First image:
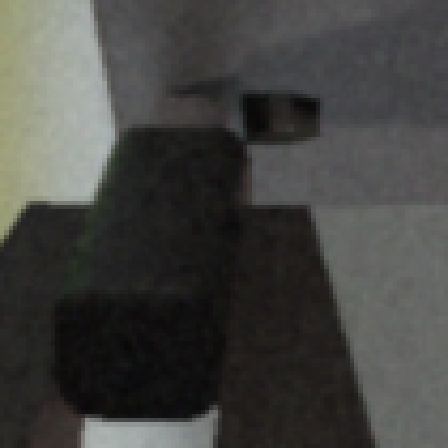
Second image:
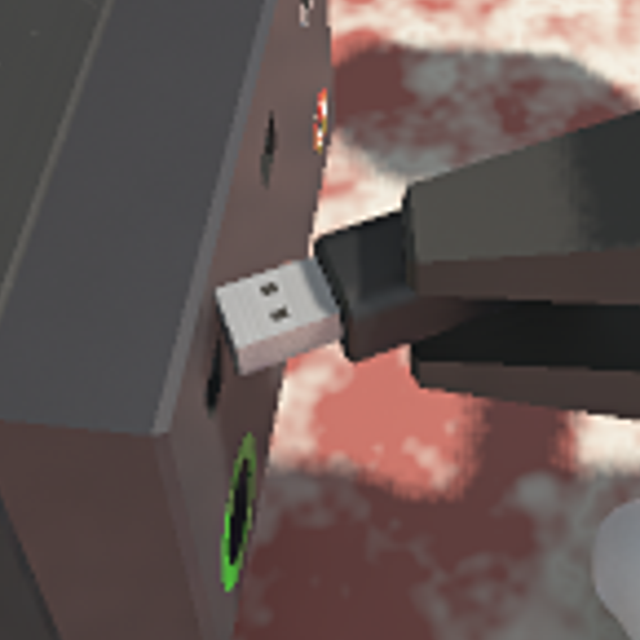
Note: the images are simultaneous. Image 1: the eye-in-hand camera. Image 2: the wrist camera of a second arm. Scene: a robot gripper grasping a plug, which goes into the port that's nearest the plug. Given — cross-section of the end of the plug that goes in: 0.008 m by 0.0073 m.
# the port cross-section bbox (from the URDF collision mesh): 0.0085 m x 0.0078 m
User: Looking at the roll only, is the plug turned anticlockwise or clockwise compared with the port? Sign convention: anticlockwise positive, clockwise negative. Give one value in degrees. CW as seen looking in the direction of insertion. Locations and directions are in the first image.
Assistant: -1
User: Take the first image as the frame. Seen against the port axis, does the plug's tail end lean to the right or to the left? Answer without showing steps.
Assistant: left
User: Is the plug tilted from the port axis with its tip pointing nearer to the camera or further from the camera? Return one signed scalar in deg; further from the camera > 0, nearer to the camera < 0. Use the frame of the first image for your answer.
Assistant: 28
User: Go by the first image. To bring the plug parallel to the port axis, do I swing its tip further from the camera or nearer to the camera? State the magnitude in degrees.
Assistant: 28 deg nearer
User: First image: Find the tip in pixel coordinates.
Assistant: (194, 132)
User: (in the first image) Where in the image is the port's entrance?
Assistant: (281, 118)
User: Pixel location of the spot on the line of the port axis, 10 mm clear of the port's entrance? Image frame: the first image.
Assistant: (279, 198)
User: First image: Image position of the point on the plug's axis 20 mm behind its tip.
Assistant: (172, 219)
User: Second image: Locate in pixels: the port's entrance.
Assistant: (215, 380)
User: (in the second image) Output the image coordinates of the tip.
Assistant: (227, 338)
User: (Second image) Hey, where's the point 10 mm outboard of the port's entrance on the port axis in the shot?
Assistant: (303, 389)
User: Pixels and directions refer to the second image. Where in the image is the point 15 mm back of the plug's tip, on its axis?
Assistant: (356, 292)
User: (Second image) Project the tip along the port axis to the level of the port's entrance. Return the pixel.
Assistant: (208, 336)
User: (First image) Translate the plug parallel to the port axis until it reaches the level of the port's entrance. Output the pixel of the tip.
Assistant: (195, 116)
